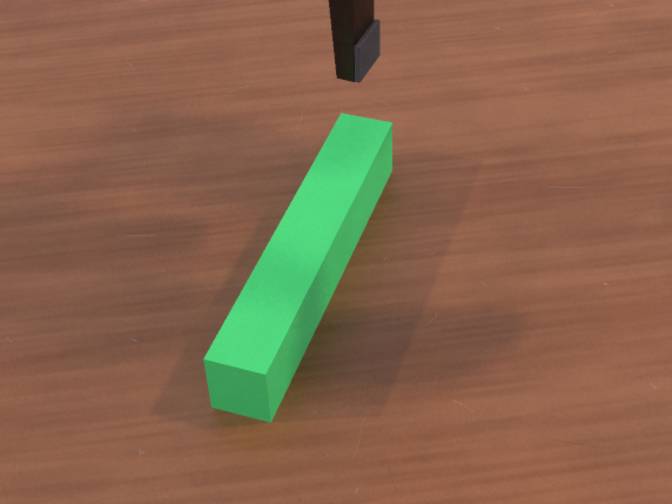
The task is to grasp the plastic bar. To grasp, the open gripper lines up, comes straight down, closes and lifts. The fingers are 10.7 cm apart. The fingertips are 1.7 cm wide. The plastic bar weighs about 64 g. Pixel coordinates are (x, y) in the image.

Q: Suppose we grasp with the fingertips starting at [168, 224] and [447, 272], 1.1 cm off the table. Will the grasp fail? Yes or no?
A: No
